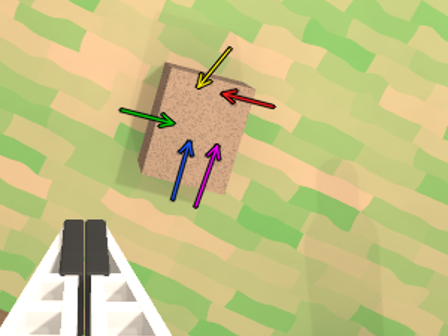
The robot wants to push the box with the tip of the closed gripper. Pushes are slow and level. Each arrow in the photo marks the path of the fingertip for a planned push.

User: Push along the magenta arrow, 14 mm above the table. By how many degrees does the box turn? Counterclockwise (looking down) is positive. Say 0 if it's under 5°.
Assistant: 26
